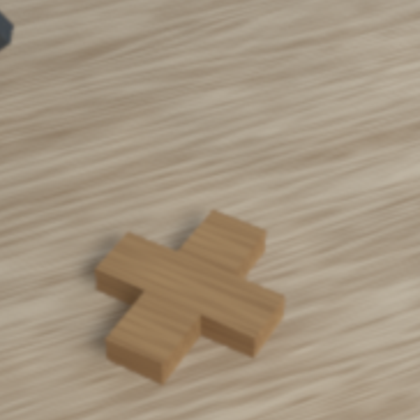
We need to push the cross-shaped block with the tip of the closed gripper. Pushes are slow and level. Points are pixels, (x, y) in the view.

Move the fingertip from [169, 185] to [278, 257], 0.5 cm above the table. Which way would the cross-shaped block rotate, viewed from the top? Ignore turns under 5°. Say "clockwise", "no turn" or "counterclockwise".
clockwise
